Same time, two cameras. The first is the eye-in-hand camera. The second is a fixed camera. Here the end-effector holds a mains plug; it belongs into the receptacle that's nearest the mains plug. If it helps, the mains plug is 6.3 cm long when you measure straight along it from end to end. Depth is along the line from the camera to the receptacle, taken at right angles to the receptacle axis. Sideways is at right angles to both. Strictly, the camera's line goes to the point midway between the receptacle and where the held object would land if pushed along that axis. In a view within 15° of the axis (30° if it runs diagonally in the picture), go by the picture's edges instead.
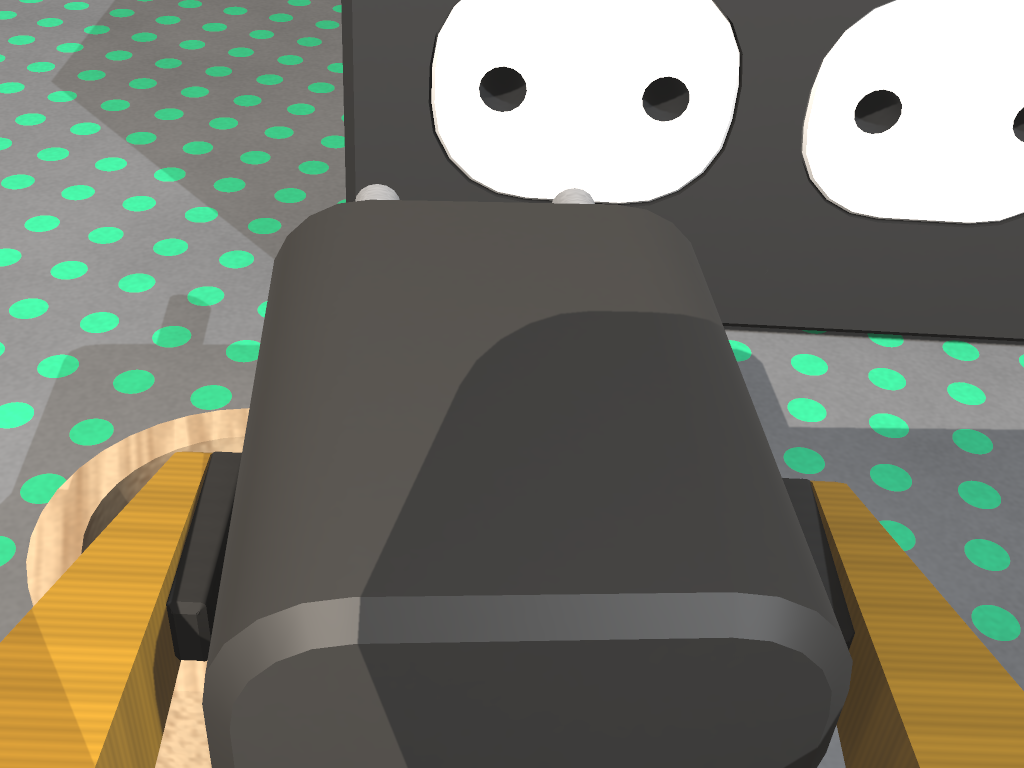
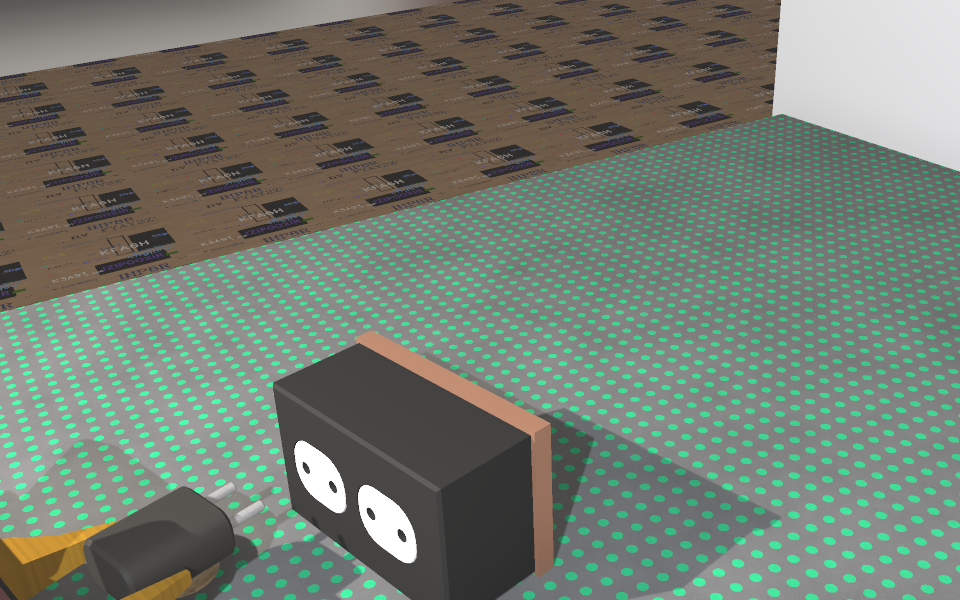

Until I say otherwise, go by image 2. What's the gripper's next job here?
Swing the mains plug's tail end 2° up in the image and 3° farther from the camera, pivoting on its tip. Shift the mains plug 0.7 cm down in the image and 1.0 cm closer to the camera. Then push it straight in.
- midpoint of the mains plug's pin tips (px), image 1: x=475, y=203
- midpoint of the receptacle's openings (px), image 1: x=584, y=94
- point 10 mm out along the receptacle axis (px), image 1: x=589, y=131
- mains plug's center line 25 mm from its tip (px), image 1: x=491, y=352
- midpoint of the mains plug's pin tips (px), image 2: x=247, y=495
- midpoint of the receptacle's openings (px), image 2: x=319, y=477
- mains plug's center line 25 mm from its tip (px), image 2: x=195, y=526
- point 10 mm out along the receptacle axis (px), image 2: x=299, y=488
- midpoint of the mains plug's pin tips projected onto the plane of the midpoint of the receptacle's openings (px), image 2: x=302, y=466
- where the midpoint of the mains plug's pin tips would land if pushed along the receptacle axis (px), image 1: x=481, y=92
